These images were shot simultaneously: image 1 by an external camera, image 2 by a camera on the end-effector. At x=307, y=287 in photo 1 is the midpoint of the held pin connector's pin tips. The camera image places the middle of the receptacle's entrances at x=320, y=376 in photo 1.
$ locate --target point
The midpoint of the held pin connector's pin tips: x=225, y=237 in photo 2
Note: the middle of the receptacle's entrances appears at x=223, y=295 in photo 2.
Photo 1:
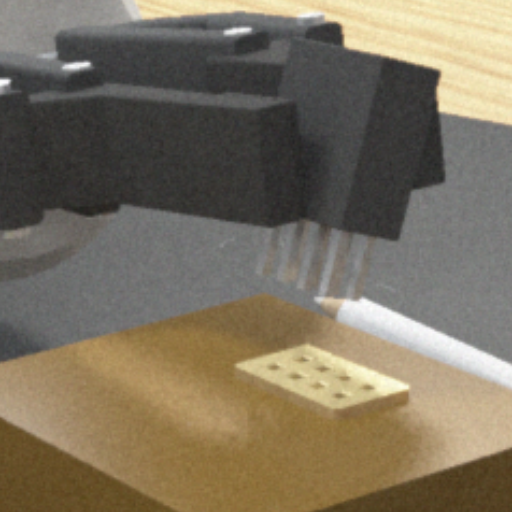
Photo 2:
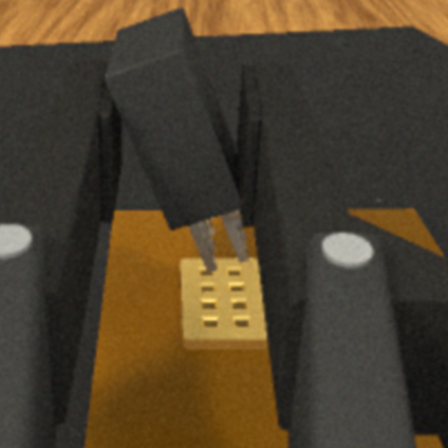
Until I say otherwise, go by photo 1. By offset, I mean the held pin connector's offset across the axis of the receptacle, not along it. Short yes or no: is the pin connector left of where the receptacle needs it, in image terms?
Yes
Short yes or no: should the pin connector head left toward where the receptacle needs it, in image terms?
No
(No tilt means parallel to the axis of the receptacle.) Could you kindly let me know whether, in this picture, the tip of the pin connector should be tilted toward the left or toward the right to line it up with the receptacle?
The tip should be tilted toward the right.
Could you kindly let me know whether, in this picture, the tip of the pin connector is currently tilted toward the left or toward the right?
The tip is tilted toward the left.
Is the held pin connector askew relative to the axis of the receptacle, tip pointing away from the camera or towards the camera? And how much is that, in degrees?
14.1° towards
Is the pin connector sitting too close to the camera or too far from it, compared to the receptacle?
Too far
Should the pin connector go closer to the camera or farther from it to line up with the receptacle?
Closer
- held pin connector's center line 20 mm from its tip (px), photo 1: x=340, y=155
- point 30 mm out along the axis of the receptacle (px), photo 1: x=317, y=180
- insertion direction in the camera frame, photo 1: [0.06, 0.95, 0.32]
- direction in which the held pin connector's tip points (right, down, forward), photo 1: [-0.23, 0.97, 0.11]
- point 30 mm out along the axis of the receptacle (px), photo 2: x=227, y=132
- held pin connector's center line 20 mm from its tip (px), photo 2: x=183, y=130
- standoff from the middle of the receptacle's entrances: 13 mm
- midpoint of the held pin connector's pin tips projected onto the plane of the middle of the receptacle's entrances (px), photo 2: x=223, y=305
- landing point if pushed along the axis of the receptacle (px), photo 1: x=308, y=370
